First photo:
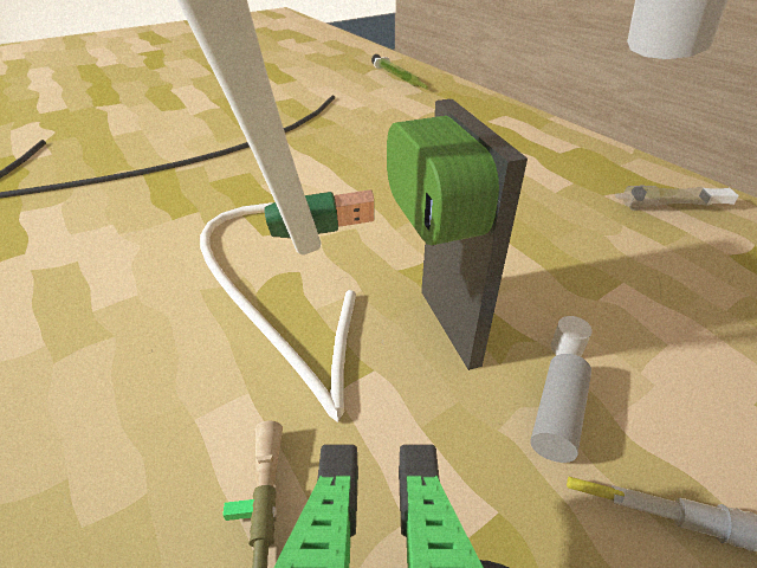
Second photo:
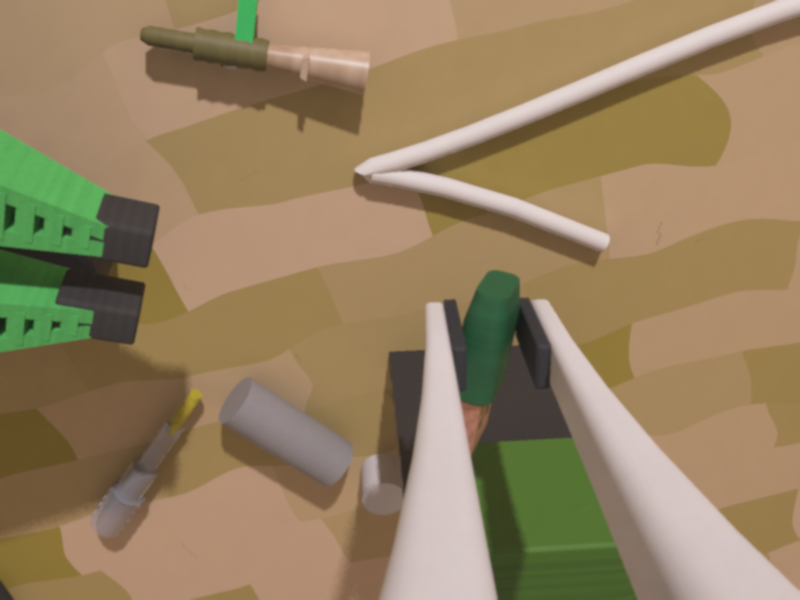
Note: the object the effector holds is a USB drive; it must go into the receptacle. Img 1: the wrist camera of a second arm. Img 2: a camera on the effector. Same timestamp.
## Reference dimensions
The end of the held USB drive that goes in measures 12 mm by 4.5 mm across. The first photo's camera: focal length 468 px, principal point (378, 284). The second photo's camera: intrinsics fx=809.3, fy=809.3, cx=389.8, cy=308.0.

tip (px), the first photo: (373, 205)
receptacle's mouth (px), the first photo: (428, 212)
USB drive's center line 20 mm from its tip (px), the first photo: (310, 215)
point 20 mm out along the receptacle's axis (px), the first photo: (370, 222)
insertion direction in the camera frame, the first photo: [0.95, -0.21, 0.24]
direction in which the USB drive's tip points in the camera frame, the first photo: [0.98, -0.17, 0.10]
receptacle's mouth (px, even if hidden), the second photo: (457, 486)
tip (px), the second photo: (467, 436)
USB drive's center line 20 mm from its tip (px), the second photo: (485, 348)
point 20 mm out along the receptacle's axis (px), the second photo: (460, 413)
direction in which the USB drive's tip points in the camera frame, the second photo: [-0.12, 0.87, 0.47]
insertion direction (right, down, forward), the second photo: [0.01, 0.85, 0.53]
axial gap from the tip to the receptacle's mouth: 19.0 mm
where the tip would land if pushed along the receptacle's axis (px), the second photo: (464, 506)
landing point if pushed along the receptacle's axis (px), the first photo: (428, 195)
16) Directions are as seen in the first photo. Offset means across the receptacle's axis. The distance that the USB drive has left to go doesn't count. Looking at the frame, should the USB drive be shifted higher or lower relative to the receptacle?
Lower
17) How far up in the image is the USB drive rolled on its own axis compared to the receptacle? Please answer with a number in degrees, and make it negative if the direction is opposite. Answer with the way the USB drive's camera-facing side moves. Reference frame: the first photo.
-25.1
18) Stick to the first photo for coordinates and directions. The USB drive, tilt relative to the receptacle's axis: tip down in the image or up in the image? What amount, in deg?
1.4° down
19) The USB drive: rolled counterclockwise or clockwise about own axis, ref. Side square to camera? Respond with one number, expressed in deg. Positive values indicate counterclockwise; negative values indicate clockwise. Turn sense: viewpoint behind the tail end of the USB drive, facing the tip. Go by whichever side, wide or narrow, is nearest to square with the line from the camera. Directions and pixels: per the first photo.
32.5
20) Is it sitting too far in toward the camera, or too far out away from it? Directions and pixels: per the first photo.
Too far in toward the camera
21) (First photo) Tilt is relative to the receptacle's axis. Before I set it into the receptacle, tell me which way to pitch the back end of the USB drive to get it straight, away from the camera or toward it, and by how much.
Toward the camera by 8.3°
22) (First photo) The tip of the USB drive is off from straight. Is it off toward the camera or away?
toward
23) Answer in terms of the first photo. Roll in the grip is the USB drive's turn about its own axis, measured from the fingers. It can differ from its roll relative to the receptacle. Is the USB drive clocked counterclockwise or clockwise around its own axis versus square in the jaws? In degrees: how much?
21.6° clockwise
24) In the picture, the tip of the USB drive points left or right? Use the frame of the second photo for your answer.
left
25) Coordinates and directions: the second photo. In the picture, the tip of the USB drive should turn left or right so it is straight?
right
